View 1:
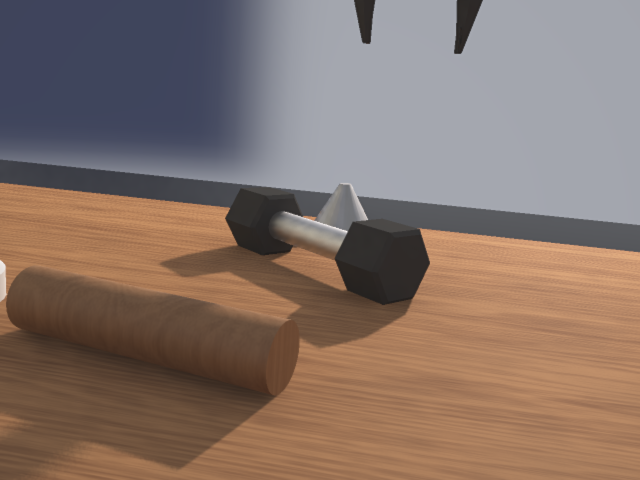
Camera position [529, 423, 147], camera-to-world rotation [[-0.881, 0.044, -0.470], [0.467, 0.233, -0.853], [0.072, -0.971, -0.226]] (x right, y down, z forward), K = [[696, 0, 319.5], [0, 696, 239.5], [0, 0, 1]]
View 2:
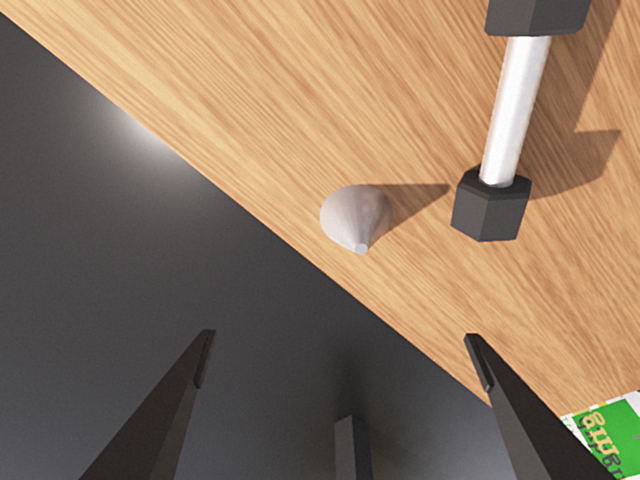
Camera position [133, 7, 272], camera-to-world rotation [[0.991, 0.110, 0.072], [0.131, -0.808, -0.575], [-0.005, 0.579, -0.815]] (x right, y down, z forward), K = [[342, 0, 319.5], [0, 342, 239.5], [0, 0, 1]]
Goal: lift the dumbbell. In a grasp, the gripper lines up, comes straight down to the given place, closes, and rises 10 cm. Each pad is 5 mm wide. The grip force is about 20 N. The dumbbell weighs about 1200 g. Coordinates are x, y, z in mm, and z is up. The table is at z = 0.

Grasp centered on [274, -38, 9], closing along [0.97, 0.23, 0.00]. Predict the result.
It's held firmly, and lifts cleanly.
